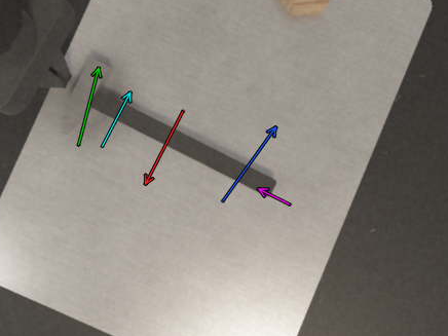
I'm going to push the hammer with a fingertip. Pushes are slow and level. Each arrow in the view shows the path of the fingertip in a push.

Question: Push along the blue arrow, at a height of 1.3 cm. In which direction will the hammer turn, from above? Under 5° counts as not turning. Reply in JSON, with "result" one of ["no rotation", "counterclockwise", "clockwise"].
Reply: {"result": "counterclockwise"}

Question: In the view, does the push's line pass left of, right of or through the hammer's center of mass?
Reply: Right of it

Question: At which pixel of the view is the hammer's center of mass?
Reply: (100, 99)

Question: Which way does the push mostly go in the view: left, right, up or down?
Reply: up

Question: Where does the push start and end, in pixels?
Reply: From (222, 201) to (275, 127)
